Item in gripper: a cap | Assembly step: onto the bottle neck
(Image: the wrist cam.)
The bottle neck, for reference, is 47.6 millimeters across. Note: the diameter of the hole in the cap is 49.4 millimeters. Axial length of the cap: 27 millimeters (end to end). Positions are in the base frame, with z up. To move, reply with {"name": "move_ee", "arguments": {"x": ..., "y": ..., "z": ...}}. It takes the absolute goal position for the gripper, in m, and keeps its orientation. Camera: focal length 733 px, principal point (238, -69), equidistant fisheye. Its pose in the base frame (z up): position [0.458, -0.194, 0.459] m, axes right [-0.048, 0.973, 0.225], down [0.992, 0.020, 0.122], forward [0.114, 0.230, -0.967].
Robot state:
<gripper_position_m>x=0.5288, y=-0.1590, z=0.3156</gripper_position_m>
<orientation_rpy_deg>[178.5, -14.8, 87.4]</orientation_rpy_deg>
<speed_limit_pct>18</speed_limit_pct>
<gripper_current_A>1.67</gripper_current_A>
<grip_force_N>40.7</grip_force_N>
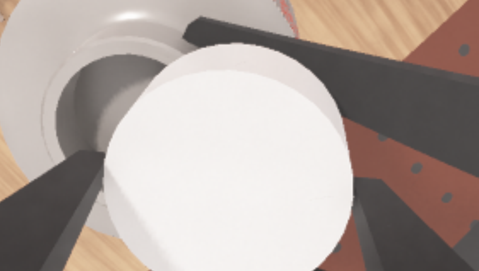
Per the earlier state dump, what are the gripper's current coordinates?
x=0.5288, y=-0.1590, z=0.3156
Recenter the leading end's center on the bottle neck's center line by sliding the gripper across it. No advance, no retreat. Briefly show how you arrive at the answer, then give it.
Now at x=0.5288, y=-0.1590, z=0.3156
Move by x=-0.0019, y=-0.0258, z=-0.0072
x: 0.5288 - 0.0019 = 0.5269
y: -0.1590 - 0.0258 = -0.1848
z: 0.3156 - 0.0072 = 0.3084
Answer: {"name": "move_ee", "arguments": {"x": 0.5269, "y": -0.1848, "z": 0.3084}}
